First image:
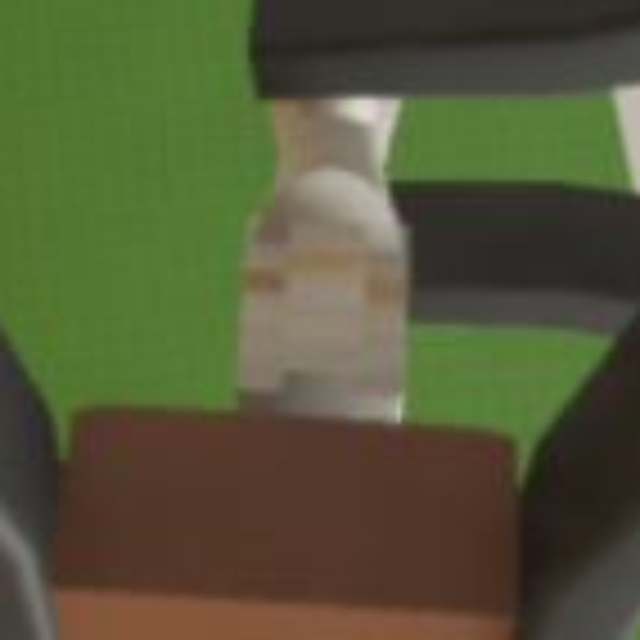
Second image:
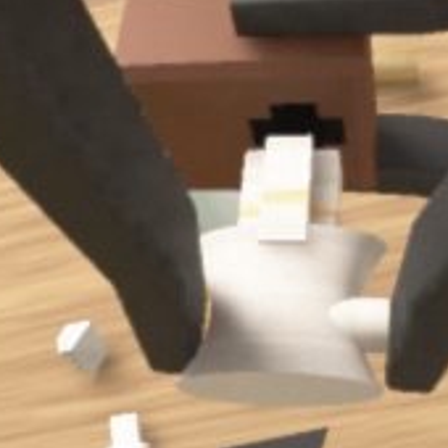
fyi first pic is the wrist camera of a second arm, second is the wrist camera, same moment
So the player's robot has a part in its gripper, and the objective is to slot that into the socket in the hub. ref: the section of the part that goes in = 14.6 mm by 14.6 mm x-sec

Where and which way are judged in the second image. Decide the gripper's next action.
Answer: It's lined up and straight, so guide it straight in.
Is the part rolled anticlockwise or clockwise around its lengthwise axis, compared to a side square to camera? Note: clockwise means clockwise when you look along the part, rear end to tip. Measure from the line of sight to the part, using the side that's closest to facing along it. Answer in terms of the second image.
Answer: Anticlockwise
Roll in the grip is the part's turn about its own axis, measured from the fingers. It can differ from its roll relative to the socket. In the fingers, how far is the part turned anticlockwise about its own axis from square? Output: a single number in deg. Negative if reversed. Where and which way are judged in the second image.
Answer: 8
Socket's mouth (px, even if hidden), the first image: (312, 471)
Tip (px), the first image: (317, 411)
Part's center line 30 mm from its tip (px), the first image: (332, 145)
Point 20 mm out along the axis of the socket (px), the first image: (322, 280)
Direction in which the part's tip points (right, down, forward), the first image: [-0.07, 0.91, -0.41]
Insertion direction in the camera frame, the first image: [-0.07, 0.91, -0.41]
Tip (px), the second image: (294, 161)
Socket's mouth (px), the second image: (297, 131)
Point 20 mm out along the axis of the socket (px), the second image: (289, 239)
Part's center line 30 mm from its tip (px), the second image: (282, 334)
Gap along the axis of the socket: 6.0 mm
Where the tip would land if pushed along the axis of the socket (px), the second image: (297, 131)
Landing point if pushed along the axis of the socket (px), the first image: (314, 471)
